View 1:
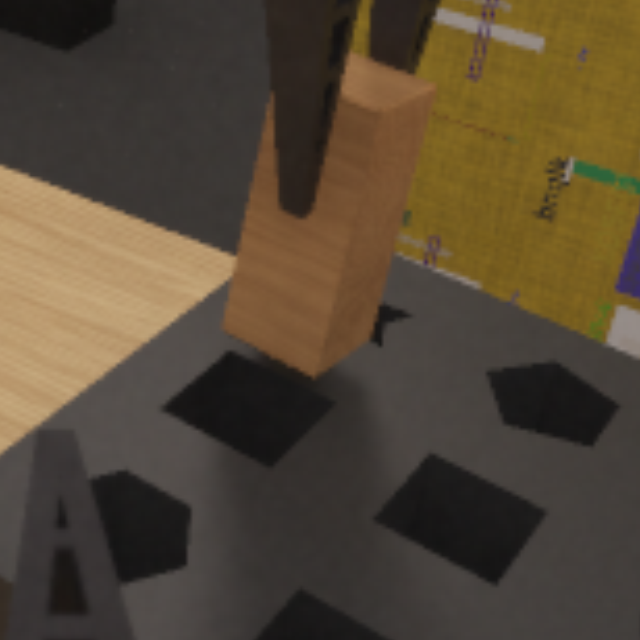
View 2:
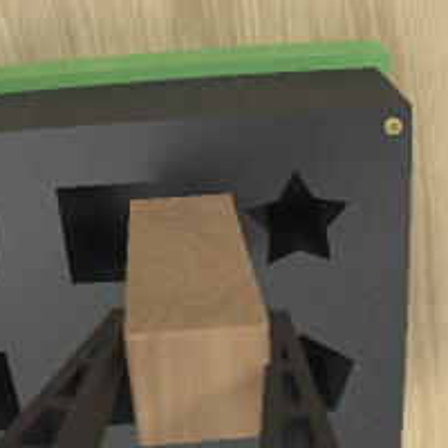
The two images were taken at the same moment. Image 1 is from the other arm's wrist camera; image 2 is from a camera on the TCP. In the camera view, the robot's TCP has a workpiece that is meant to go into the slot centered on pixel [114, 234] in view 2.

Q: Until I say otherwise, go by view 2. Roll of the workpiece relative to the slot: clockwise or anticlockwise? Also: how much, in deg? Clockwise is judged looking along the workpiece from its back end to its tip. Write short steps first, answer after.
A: Across its tip, its midline runs from (137, 244) to (228, 238)
Matched to the slot, that would run from (137, 246) to (228, 236)
So it's rolled about 2° clockwise
=> Clockwise, 2°
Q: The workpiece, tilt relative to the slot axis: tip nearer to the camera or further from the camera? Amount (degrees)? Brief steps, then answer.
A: Tip at (183, 241)
50 mm back along its center line: (195, 341)
If it were straight, that would be at (171, 342)
The difference has a component of 5.8 px nearer to the camera
At about 4.06 px/mm, that's 5.8 / 4.06 = 1.4 mm
Its back end leans asin(1.4 / 50) = 2° that way, so its tip points further from the camera
=> Further, 2°
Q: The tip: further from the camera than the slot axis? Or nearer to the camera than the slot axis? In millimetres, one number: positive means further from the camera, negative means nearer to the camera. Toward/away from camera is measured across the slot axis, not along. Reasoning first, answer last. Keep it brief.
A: View 2: tip at (183, 241), slot at (114, 234)
View 1: tip at (296, 336), slot at (249, 406)
Let g be the gap along the axis, d the offset away from view 2's camera, and s the offset to the right in view 2
s ≈ 18.6 mm
In view 2 it looks -4.1 mm out along the axis: 0.43 g + 0.9 d - 0.09 s = -4.1
In view 1 it looks 18.1 mm out along the axis: 0.78 g - 0.44 d + 0.45 s = 18.1
Solving: g = 8.6 mm, d = -6.8 mm
=> -6.8
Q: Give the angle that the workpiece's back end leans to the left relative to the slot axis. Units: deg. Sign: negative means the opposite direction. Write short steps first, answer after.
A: Tip at (183, 241)
50 mm back along its center line: (195, 341)
If it were straight, that would be at (171, 342)
The difference has a component of 22.9 px to the right
At about 4.83 px/mm, that's 22.9 / 4.83 = 4.7 mm
Its back end leans asin(4.7 / 50) = 5° that way, so its tip points to the left
=> -5
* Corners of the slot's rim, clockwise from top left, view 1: (159, 409), (229, 350), (337, 403), (270, 468)
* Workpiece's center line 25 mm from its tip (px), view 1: (317, 245)
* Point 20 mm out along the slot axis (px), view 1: (260, 337)
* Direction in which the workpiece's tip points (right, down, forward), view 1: [-0.15, 0.89, 0.43]
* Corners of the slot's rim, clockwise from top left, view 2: (55, 187), (161, 180), (173, 278), (71, 284)
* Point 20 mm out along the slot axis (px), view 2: (104, 266)
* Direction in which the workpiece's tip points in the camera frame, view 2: [-0.18, -0.34, 0.92]
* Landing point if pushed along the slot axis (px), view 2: (184, 228)
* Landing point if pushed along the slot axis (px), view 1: (290, 365)
